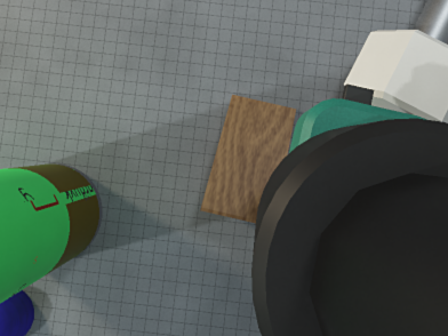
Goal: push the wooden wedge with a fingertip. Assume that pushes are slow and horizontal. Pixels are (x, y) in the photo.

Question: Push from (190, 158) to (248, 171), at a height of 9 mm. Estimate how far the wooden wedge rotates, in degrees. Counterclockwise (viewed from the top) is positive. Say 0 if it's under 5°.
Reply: 0
